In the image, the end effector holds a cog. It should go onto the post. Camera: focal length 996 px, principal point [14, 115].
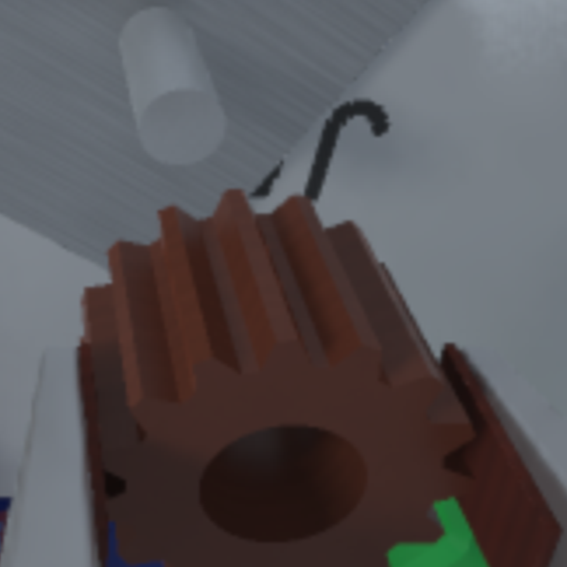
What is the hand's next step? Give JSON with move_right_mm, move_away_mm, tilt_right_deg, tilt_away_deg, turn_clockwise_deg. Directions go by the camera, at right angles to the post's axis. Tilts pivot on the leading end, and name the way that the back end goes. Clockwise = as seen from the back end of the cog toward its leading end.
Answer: {"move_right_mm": 0.4, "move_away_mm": 0.3, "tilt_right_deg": 0, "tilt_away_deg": 0, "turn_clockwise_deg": 0}
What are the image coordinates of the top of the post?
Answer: [182, 127]
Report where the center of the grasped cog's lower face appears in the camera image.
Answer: [233, 319]
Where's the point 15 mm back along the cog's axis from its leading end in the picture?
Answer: [274, 460]
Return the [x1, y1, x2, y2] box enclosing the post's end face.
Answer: [138, 89, 225, 164]
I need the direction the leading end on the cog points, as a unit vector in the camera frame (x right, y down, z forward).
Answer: [0.00, -0.48, 0.88]
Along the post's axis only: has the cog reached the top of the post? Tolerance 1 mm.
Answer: no
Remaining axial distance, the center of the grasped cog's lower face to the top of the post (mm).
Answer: 33.1 mm
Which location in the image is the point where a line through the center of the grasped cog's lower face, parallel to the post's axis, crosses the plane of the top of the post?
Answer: [177, 126]
